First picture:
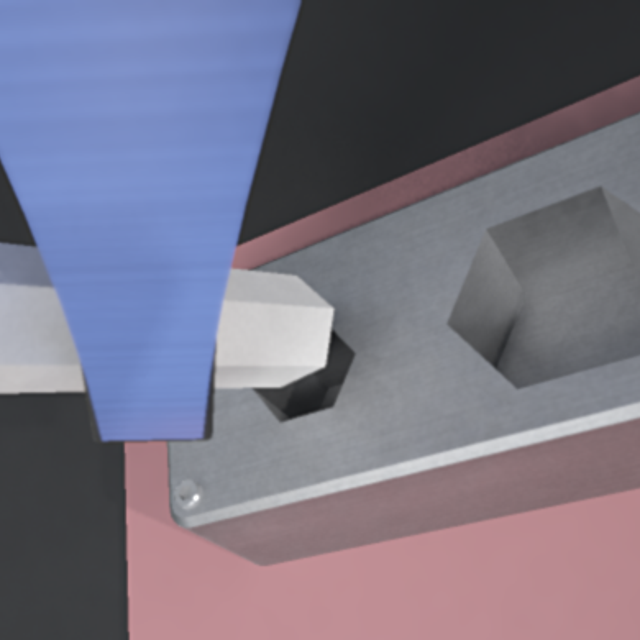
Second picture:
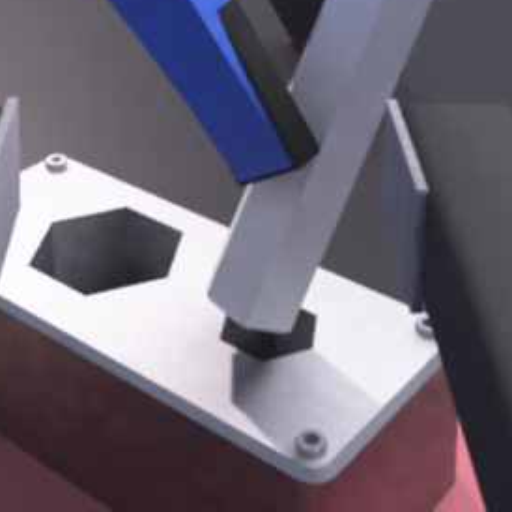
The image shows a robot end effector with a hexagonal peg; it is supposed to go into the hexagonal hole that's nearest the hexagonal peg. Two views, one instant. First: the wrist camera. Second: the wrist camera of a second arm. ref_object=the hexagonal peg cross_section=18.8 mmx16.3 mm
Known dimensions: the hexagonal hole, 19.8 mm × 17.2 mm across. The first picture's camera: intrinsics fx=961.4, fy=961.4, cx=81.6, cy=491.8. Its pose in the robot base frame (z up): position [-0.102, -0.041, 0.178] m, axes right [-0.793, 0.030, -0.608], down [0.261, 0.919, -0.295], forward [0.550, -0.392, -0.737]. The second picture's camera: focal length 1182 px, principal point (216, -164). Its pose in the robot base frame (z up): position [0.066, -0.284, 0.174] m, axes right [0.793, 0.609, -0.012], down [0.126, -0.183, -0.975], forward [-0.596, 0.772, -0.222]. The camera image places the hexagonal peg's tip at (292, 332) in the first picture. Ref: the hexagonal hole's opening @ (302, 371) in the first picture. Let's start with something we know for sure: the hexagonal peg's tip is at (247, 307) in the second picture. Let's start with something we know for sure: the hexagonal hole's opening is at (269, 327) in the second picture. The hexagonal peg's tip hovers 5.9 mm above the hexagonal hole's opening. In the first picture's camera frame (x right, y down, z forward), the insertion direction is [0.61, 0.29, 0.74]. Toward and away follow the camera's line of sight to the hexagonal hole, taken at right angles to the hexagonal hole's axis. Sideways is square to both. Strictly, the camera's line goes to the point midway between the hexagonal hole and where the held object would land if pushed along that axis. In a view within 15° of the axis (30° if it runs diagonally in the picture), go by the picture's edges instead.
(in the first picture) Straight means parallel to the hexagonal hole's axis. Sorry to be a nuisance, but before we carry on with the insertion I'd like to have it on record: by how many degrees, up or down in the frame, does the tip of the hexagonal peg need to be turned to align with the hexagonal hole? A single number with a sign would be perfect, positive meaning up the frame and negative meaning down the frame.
-22°
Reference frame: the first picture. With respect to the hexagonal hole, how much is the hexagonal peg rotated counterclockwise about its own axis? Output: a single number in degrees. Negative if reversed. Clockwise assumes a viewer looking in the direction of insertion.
2
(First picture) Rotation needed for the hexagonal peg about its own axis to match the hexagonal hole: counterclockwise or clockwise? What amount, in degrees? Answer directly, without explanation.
clockwise, 2 degrees
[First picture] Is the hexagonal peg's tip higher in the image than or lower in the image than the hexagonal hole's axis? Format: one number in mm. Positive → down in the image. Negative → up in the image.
-3.8
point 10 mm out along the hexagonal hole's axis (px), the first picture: (275, 348)
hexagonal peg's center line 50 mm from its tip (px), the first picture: (76, 323)
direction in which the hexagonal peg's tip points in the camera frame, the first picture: [0.74, -0.09, 0.67]
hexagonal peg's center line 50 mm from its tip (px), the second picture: (352, 58)
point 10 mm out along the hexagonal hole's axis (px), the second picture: (269, 279)
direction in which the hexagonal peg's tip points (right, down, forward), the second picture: [-0.37, 0.92, 0.10]
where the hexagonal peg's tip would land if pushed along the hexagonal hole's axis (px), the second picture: (247, 335)
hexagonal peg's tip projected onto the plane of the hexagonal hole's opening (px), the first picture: (307, 346)
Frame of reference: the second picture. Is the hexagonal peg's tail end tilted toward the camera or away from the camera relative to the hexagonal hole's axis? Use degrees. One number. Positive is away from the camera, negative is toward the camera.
8
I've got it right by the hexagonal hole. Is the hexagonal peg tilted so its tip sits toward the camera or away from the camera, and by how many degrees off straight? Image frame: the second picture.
Tip toward the camera, 8°
